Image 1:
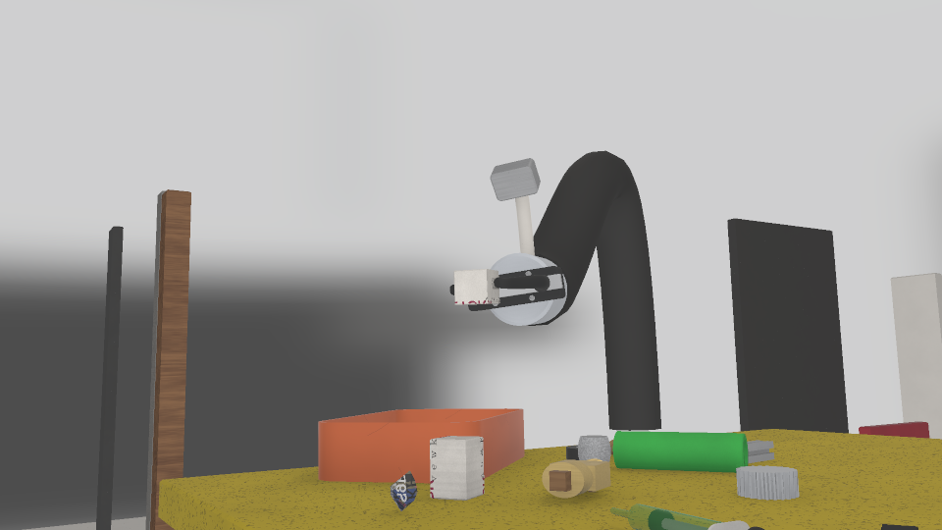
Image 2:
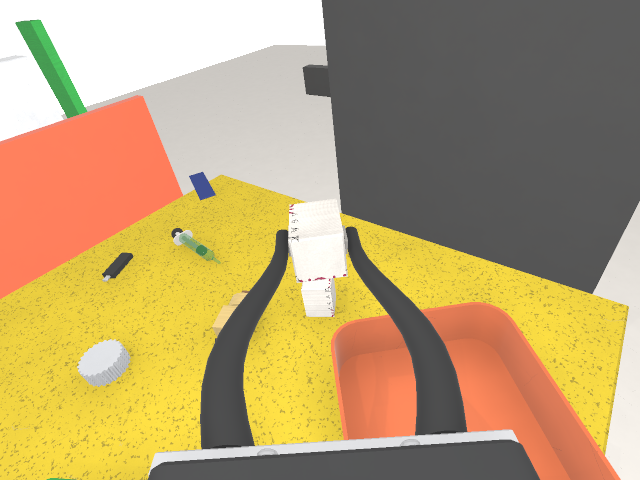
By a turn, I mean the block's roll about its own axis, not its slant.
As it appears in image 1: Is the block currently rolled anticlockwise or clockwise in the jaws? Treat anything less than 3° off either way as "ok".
clockwise

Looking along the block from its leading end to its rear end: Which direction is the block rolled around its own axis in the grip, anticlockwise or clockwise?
clockwise

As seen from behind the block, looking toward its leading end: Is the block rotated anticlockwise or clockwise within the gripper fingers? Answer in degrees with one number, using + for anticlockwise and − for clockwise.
6

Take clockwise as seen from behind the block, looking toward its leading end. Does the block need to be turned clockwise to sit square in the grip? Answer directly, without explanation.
yes
